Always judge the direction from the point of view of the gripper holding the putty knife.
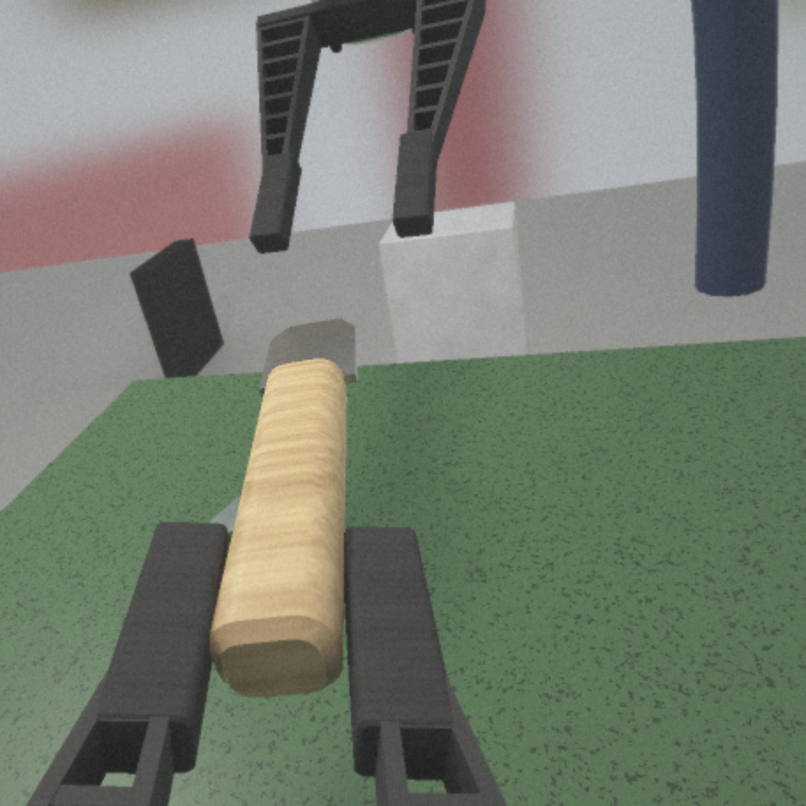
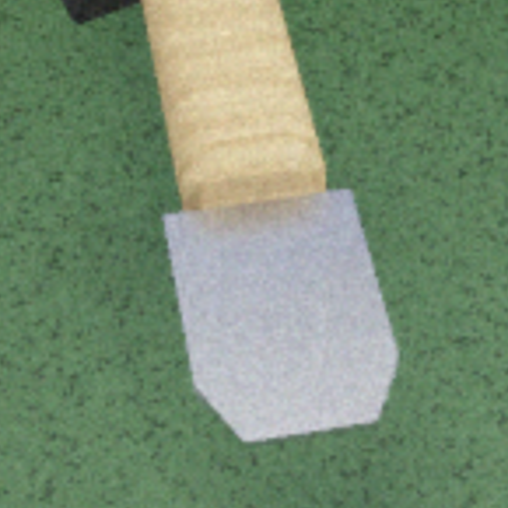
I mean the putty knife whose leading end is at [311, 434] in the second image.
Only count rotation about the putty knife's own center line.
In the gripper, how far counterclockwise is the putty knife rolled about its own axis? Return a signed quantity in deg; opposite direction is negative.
13.4
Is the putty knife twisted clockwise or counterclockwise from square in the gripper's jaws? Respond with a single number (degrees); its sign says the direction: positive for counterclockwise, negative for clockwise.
13.4
